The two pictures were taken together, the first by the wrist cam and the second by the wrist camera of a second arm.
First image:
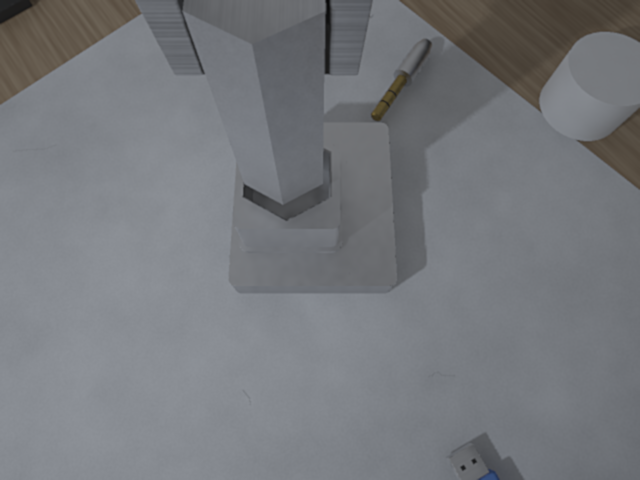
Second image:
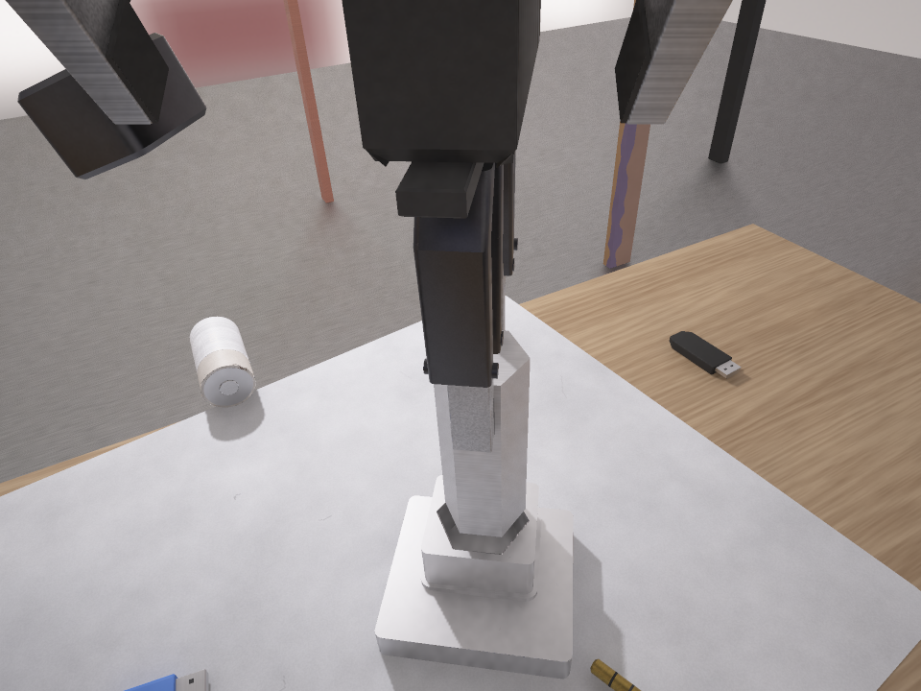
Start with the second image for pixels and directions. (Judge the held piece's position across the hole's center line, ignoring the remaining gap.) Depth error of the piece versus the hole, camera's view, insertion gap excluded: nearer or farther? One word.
farther
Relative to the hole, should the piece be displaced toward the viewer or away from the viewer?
Toward the viewer
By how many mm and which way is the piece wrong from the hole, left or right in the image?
1.3 mm right
